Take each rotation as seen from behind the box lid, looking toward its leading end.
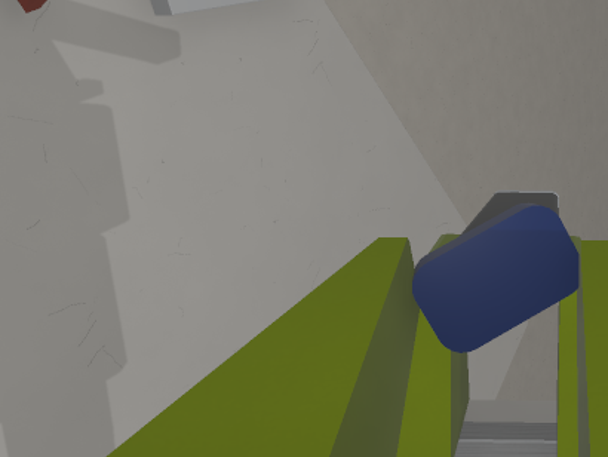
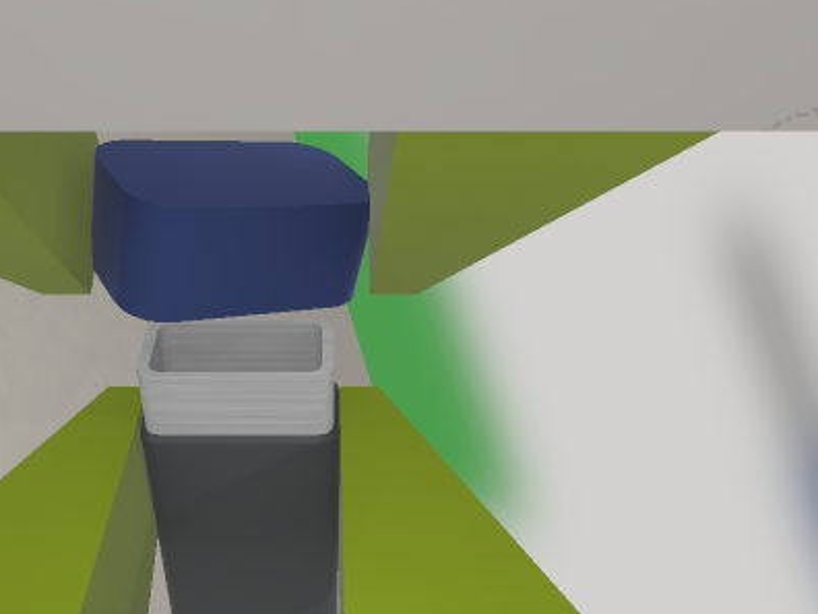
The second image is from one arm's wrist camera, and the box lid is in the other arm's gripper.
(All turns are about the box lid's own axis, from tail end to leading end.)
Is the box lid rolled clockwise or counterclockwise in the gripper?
Counterclockwise
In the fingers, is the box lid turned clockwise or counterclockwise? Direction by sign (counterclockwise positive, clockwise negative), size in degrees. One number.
29
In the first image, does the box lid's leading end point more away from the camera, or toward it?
Away
